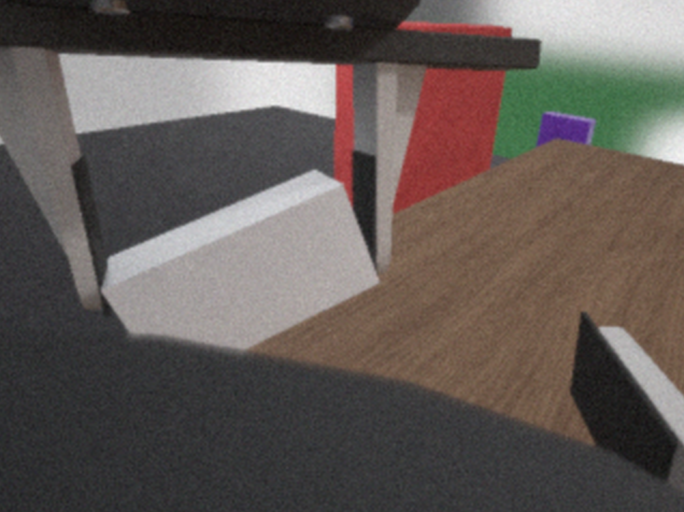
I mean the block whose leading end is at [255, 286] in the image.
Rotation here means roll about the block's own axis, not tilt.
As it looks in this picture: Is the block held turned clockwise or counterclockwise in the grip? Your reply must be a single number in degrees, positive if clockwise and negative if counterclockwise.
-19.9
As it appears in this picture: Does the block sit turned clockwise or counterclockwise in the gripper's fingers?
counterclockwise
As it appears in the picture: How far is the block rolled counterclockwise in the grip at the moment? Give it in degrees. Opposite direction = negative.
19.9
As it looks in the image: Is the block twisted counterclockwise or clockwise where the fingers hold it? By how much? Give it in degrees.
counterclockwise, 19.9°
